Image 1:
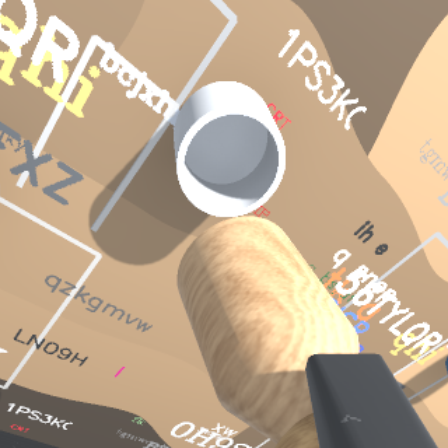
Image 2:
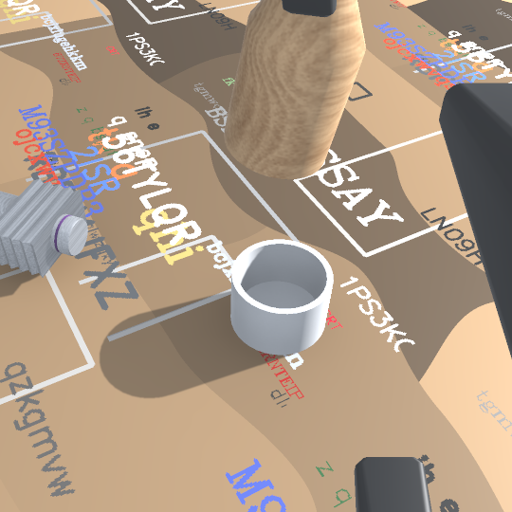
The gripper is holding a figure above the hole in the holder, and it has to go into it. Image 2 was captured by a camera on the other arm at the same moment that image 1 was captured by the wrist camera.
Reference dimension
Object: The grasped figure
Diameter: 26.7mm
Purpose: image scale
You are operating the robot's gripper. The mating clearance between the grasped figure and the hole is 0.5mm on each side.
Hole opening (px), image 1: (231, 166)
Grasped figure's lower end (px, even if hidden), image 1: (235, 271)
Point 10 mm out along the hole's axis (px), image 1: (236, 182)
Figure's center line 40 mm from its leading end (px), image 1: (307, 408)
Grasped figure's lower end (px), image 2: (274, 145)
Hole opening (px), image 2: (282, 274)
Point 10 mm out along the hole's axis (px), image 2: (285, 251)
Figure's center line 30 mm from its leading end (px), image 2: (305, 38)
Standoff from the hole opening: 48 mm
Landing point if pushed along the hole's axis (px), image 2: (264, 273)
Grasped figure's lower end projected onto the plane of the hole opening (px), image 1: (213, 173)

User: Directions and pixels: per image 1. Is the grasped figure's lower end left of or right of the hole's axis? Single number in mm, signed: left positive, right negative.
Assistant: 6

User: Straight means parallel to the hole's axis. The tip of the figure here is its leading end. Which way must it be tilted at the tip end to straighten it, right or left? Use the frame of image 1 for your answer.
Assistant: right

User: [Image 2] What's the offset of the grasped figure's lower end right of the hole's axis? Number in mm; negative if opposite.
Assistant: -6

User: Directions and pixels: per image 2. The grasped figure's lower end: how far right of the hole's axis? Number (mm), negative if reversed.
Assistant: -6
